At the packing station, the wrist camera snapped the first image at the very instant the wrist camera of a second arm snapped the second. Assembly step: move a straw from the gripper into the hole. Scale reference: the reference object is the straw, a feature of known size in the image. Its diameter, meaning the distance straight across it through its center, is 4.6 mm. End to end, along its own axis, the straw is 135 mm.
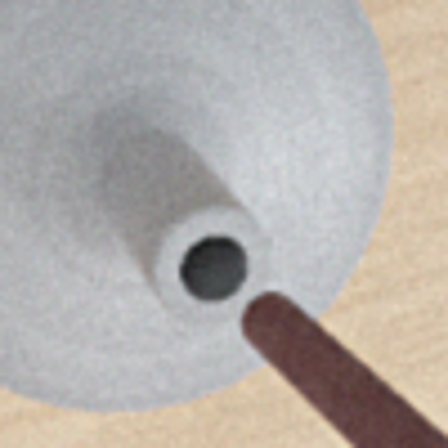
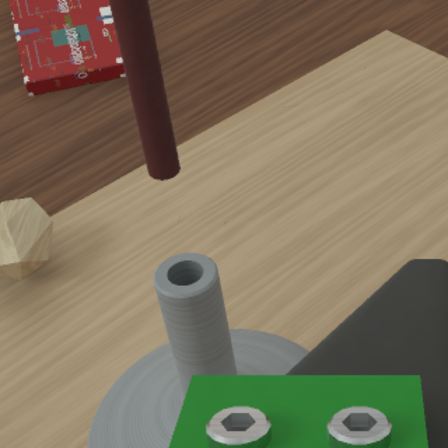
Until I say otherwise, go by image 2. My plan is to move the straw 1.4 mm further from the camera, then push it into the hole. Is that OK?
No. Swing the straw's rear end 4 degrees further from the camera, pivoting on its leading end. Then make that move, and guide it straight in.
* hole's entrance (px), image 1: (214, 268)
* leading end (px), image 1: (269, 321)
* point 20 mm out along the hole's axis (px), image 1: (263, 332)
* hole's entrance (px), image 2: (185, 272)
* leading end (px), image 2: (164, 169)
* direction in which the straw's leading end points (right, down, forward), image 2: [-0.01, 0.65, 0.76]
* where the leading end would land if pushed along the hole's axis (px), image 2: (188, 278)
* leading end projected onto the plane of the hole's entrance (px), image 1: (215, 251)
